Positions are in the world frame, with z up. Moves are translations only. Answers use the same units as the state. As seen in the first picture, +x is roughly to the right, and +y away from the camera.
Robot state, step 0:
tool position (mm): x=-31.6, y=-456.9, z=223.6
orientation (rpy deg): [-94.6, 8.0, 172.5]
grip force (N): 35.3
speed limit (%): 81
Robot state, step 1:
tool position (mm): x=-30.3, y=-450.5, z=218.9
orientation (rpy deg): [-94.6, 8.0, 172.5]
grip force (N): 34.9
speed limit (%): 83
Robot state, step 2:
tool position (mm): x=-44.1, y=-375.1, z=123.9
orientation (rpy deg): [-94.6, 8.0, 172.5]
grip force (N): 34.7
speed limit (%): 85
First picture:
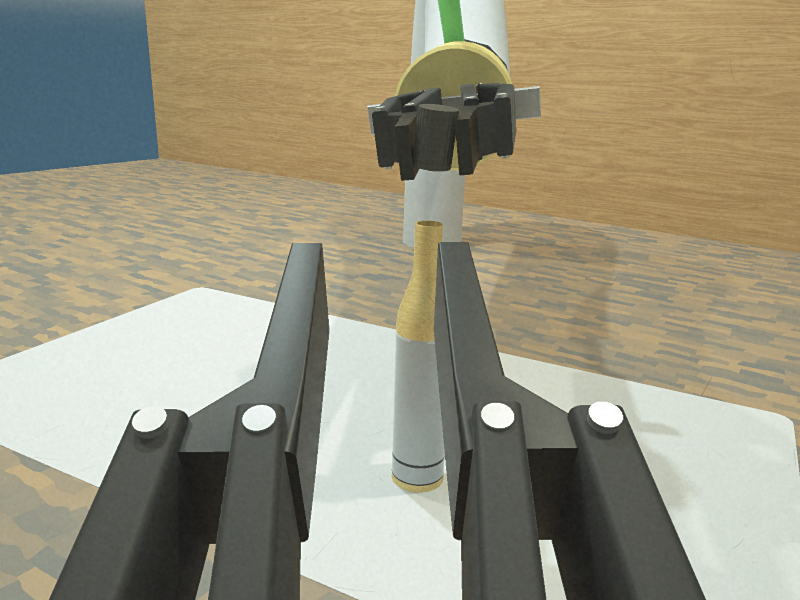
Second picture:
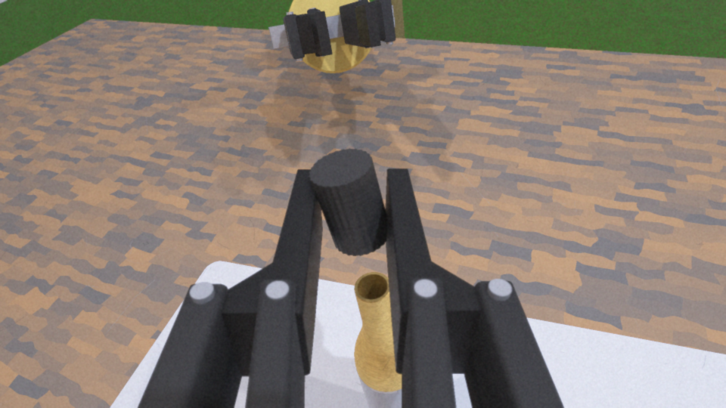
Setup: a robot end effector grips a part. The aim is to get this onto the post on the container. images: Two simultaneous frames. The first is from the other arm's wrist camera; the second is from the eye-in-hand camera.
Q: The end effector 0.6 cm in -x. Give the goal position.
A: x=-50.1, y=-375.1, z=123.9
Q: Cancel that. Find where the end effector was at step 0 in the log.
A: x=-31.6, y=-456.9, z=223.6
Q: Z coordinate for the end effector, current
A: 123.9
